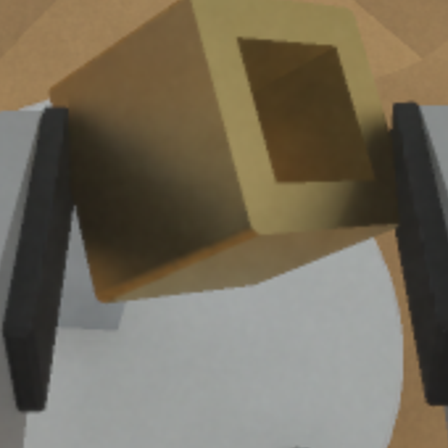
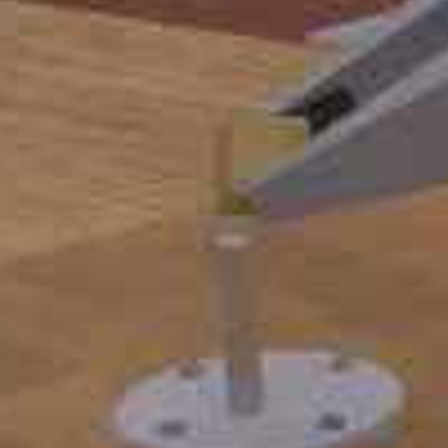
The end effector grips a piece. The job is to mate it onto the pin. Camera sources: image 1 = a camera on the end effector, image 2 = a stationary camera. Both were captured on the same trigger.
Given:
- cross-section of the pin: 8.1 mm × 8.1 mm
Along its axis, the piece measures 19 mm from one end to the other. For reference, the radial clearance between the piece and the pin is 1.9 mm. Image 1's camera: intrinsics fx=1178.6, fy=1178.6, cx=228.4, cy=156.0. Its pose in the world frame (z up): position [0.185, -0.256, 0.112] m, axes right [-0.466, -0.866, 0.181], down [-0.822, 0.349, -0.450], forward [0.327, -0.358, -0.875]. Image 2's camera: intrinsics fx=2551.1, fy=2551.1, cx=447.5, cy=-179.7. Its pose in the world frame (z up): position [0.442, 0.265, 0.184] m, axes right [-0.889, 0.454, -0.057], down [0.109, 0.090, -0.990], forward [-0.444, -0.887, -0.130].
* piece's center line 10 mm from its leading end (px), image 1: [229, 151]
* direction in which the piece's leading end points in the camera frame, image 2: [0.04, 0.92, -0.40]
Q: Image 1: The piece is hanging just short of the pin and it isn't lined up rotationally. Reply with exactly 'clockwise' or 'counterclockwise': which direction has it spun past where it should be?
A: counterclockwise
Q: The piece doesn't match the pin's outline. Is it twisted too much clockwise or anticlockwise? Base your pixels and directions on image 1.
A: anticlockwise
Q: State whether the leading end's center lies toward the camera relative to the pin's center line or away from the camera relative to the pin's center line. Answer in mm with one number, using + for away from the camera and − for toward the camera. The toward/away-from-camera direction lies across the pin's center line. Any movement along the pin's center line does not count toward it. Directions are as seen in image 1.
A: -6.4
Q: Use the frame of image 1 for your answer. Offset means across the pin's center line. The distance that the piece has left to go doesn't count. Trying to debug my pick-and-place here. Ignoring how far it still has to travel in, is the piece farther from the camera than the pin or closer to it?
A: Closer
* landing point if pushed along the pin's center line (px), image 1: [148, 218]
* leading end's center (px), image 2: [263, 206]
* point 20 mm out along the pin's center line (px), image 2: [228, 155]
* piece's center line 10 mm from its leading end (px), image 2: [262, 165]
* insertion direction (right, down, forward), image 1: [-0.18, 0.45, 0.87]
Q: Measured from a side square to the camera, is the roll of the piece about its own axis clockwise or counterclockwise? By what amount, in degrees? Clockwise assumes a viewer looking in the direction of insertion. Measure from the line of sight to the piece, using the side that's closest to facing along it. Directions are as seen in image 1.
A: 18.9° clockwise
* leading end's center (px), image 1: [156, 190]
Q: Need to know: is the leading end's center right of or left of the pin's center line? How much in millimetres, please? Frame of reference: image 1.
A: 4.3 mm right
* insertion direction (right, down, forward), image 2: [0.06, 0.99, 0.13]
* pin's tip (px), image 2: [234, 236]
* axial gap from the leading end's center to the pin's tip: 6.3 mm
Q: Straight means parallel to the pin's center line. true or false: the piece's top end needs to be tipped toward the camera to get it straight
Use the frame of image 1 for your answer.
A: true
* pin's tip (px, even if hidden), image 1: [119, 149]
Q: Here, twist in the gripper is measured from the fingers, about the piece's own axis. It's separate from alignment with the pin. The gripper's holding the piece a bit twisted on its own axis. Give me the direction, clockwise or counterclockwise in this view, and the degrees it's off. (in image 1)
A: Counterclockwise, 18.3°
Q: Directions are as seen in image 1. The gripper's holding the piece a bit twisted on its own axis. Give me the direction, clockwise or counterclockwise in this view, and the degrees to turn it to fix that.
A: Clockwise, 18.3°
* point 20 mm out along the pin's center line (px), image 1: [144, 39]
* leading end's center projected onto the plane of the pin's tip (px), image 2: [264, 231]
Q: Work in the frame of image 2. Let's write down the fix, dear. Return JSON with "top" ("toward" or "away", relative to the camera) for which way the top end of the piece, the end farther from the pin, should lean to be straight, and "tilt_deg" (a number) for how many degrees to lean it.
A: {"top": "toward", "tilt_deg": 30.7}
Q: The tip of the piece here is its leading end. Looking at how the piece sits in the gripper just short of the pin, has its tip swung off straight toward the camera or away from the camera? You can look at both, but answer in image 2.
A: Its tip has swung 30.7° toward the camera.
